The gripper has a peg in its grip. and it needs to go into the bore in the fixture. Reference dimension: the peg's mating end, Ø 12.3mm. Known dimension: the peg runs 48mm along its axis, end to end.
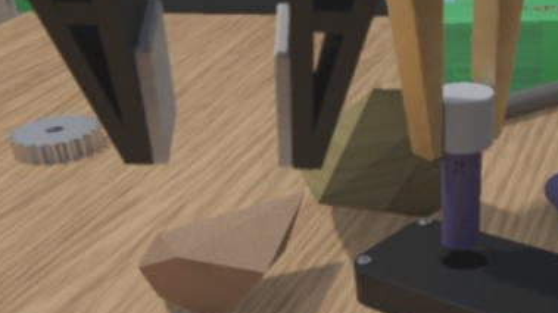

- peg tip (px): [460, 241]
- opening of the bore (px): [465, 256]
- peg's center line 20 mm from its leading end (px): [461, 182]
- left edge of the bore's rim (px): [442, 257]
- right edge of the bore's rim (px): [488, 256]
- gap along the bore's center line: 0.49 cm
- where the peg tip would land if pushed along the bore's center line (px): [460, 254]

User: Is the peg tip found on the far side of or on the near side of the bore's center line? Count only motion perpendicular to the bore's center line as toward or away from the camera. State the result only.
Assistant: far side

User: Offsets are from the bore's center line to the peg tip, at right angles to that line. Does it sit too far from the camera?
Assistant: Yes.

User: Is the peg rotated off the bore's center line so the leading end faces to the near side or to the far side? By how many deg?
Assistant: 0 deg

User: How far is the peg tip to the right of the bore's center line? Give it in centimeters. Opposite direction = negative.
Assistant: -0.14

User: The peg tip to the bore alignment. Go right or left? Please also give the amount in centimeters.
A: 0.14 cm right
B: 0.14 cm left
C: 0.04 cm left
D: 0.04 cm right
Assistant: A
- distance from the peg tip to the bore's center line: 0.21 cm
